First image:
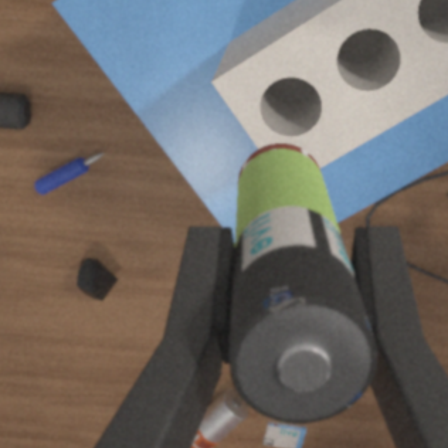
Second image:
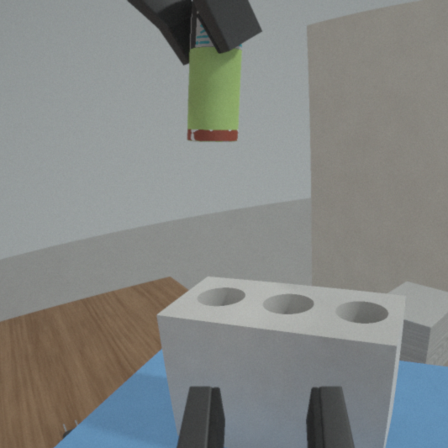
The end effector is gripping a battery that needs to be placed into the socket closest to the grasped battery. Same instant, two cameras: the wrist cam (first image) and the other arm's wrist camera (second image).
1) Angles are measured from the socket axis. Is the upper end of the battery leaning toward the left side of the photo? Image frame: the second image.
No
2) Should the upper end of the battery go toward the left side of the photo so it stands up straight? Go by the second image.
Yes
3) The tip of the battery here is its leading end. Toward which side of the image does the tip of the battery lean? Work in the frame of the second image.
Left
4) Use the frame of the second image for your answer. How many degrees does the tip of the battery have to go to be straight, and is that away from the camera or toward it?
1.6°, toward the camera
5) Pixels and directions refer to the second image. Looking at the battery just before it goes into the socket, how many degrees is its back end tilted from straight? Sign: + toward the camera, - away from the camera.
+1.6°
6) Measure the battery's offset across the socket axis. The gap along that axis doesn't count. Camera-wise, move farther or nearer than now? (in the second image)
Nearer
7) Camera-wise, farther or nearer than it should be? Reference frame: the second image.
Farther
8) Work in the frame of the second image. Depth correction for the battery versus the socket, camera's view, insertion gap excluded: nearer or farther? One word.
nearer
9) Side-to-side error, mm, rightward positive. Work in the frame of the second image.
1 mm
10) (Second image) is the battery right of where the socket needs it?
yes
